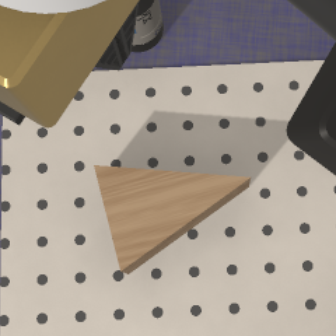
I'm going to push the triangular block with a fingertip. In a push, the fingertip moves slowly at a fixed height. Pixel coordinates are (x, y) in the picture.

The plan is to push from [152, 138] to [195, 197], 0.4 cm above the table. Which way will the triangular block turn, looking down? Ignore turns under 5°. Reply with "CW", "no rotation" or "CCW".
CW
